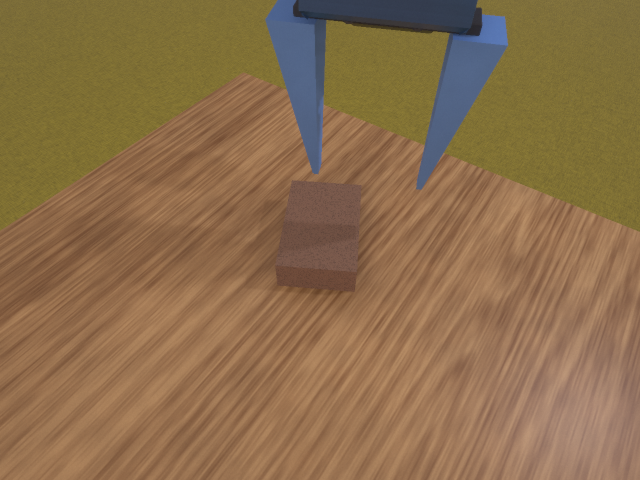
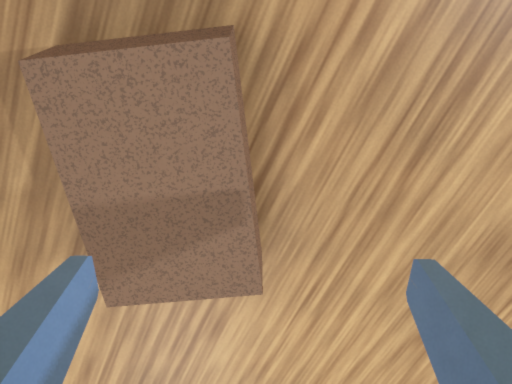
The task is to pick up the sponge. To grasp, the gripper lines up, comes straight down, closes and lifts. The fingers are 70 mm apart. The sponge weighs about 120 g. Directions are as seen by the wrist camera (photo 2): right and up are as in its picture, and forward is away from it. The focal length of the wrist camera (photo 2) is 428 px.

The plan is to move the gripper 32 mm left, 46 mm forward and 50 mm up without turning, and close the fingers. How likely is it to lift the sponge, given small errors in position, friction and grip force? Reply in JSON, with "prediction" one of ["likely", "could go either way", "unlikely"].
{"prediction": "likely"}

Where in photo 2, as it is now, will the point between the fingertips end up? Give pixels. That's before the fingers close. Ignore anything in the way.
[155, 97]

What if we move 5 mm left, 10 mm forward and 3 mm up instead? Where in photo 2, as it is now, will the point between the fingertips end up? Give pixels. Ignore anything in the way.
[232, 255]

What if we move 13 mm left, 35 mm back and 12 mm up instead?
[157, 235]
